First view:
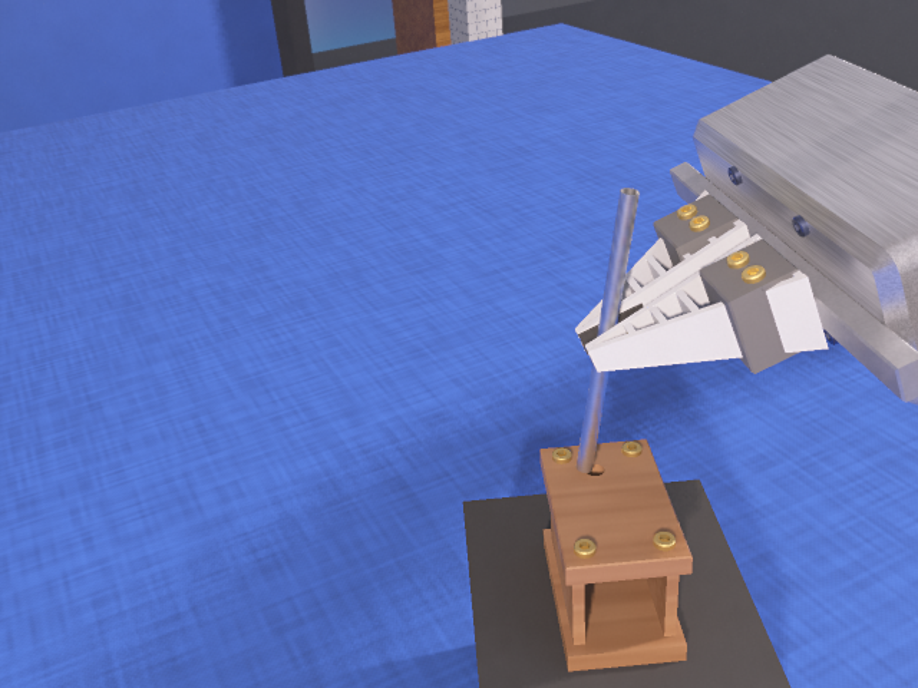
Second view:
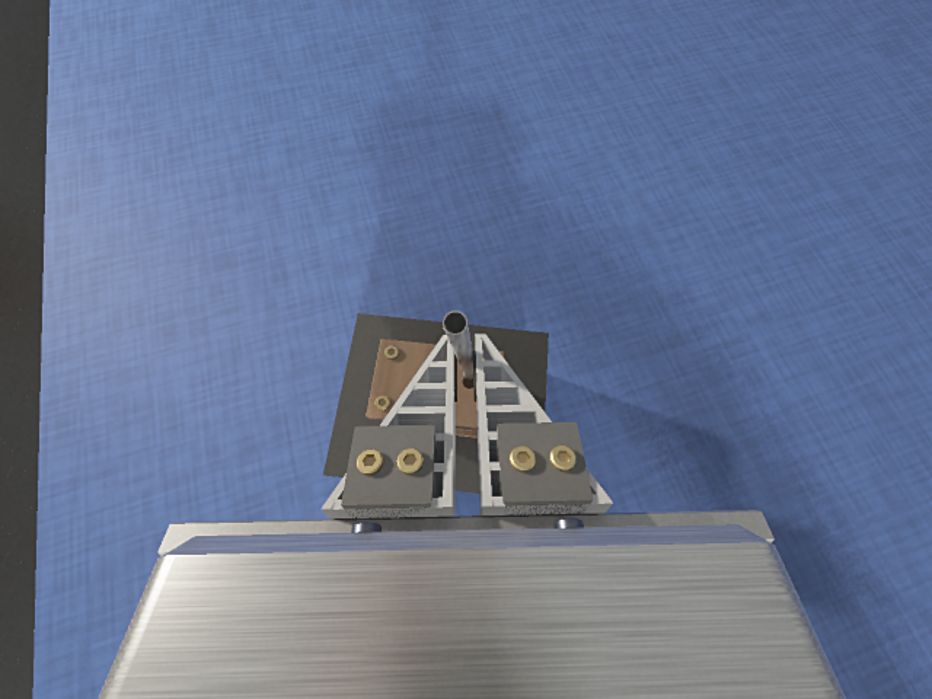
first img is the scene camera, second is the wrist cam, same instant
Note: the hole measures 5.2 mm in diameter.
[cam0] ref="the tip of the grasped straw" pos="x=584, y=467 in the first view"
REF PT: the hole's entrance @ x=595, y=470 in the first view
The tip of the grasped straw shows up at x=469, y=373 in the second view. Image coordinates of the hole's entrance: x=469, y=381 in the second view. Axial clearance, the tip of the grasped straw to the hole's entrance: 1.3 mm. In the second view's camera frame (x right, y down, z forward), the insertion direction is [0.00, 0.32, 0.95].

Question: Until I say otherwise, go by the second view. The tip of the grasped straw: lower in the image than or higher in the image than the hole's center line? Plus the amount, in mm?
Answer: higher, 3.0 mm
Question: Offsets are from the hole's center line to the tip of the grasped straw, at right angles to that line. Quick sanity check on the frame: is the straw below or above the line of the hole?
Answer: Above
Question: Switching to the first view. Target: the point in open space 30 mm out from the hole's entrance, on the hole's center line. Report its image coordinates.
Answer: x=594, y=376
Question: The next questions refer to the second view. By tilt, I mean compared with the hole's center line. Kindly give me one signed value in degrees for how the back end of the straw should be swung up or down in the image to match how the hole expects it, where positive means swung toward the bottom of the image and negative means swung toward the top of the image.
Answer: -8°
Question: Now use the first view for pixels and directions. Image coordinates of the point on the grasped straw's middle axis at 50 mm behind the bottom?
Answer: x=610, y=306
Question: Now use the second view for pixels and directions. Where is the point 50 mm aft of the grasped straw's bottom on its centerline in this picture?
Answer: x=463, y=351
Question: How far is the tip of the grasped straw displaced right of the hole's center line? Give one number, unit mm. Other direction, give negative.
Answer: 0.1
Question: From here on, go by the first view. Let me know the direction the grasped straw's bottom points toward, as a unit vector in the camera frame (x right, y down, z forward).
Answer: [-0.06, 0.85, 0.51]
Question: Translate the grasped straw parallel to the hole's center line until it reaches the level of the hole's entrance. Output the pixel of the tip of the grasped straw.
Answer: x=584, y=471
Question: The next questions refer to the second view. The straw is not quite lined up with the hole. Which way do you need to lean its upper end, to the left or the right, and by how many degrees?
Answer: To the right, 2°
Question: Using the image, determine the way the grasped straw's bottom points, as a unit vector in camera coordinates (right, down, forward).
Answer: [0.04, 0.19, 0.98]
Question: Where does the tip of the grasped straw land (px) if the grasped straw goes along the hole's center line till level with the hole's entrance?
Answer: x=469, y=374
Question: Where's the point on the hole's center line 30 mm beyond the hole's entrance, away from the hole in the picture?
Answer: x=469, y=359
